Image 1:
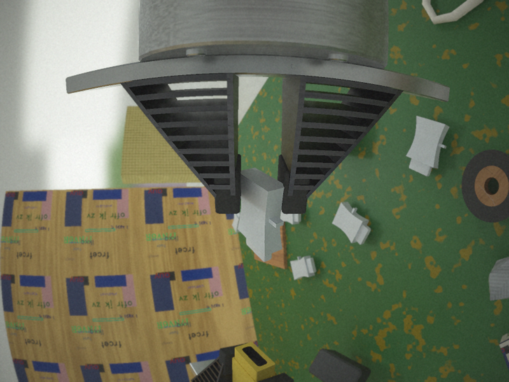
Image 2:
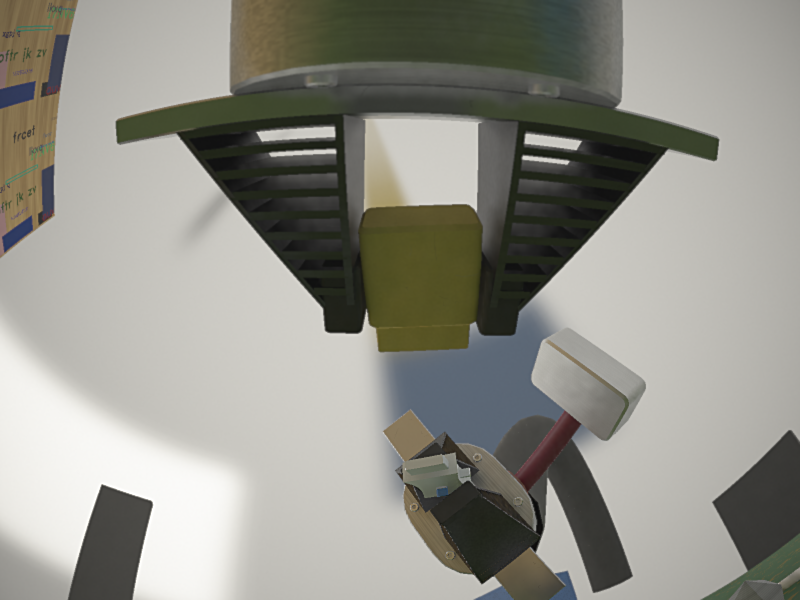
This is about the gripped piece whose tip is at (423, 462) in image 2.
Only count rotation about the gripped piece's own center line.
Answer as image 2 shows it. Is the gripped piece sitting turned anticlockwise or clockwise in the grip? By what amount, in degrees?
31° clockwise

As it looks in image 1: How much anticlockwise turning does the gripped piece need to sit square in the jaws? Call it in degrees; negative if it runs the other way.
-31

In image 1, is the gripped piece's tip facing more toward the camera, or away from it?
away

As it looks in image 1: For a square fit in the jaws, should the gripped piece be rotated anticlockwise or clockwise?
clockwise

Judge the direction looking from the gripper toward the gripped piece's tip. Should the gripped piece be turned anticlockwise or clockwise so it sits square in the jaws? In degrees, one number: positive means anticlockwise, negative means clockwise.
-31
